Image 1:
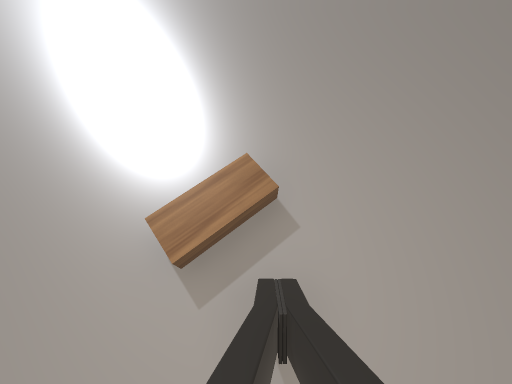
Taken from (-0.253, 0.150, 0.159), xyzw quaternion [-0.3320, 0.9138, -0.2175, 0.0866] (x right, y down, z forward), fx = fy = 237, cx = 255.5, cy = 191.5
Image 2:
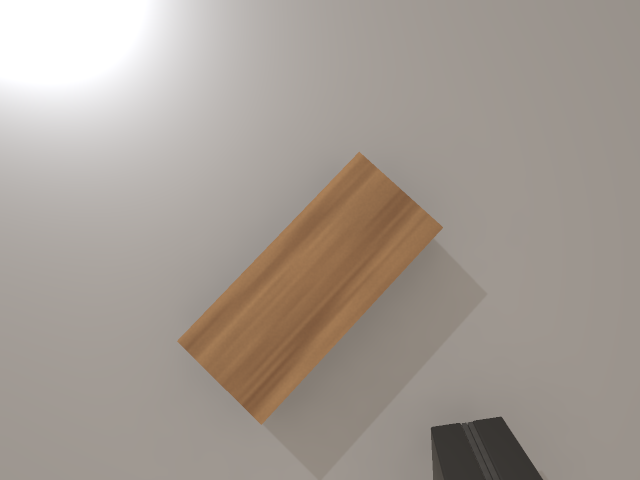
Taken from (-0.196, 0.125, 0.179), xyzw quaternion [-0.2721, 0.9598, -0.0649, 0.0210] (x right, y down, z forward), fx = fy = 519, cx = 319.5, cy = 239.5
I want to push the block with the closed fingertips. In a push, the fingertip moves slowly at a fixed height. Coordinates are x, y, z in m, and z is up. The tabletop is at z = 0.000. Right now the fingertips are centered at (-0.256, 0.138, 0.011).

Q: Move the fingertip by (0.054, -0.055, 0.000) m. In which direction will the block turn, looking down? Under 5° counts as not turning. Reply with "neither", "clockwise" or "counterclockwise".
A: counterclockwise

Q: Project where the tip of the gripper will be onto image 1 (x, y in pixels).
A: (265, 181)

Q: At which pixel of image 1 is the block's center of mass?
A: (215, 207)

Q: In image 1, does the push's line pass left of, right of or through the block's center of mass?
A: Right of it

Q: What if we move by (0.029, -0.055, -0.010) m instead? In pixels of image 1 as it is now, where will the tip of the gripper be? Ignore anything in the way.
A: (290, 207)
